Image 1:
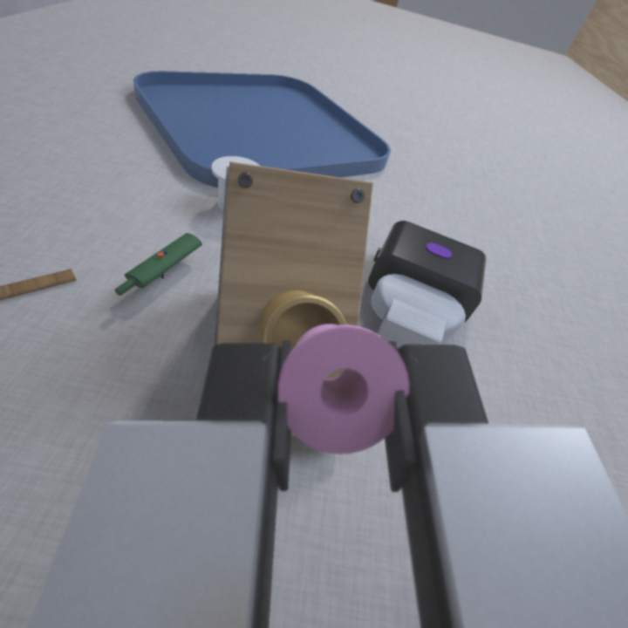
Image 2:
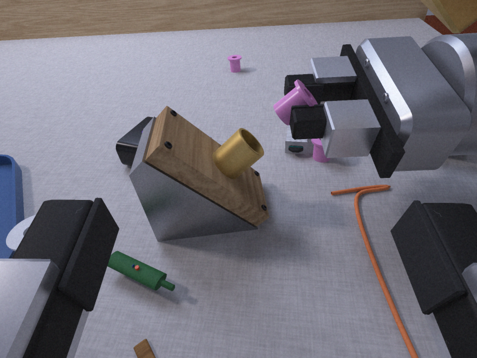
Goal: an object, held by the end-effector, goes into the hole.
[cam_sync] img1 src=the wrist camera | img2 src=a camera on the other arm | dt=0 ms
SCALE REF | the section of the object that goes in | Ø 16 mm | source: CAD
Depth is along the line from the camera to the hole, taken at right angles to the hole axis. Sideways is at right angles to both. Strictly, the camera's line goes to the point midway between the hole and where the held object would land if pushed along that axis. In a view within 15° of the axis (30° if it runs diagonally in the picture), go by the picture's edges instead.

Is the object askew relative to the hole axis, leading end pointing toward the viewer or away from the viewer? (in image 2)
Away
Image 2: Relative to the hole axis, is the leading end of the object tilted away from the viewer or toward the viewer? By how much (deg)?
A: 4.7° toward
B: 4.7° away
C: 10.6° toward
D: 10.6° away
B
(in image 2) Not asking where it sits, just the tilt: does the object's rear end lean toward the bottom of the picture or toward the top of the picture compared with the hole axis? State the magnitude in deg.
Down, 3.8°
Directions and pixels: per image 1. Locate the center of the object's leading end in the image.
[328, 360]
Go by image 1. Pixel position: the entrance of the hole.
[307, 338]
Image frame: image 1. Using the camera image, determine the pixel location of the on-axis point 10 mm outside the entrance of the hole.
[314, 345]
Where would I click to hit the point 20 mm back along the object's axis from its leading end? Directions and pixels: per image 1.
[344, 391]
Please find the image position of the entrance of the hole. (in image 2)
[252, 141]
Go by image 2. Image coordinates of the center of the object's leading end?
[281, 115]
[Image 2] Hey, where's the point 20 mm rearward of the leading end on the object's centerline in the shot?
[307, 94]
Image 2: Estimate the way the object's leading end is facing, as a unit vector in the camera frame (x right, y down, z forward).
[-0.71, 0.51, 0.49]
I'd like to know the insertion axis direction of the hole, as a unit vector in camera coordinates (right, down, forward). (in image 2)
[-0.69, 0.59, 0.42]
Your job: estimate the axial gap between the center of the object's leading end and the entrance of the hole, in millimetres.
26.0 mm
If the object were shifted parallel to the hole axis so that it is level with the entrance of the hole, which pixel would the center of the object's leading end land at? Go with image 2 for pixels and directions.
[252, 141]
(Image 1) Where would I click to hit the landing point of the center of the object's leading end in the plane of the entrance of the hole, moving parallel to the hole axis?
[307, 338]
